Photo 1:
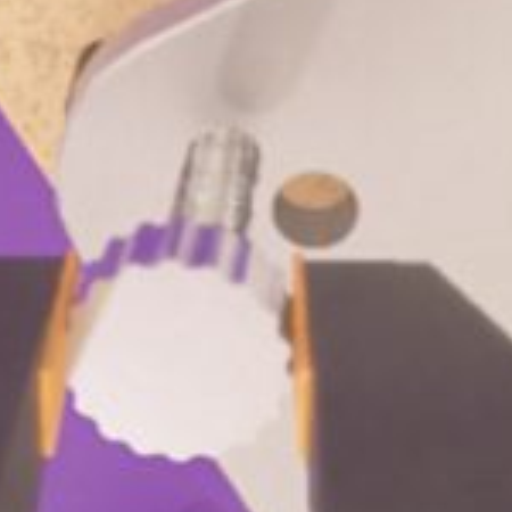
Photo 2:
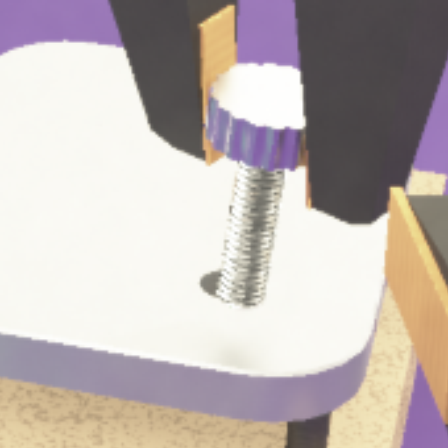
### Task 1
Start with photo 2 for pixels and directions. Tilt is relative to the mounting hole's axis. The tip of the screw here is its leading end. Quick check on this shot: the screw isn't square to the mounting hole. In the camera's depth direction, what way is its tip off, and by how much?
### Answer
Away from the camera, 2°

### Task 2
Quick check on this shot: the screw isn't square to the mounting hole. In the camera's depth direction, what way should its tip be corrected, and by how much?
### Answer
Toward the camera, 2°

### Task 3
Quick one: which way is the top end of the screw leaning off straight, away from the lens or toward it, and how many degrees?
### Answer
Toward the lens, 2°

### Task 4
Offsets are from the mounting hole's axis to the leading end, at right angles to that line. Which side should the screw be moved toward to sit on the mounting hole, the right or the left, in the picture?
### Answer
left

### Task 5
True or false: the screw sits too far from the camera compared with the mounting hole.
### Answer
False

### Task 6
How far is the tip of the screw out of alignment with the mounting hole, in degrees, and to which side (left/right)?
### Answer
3 degrees, left
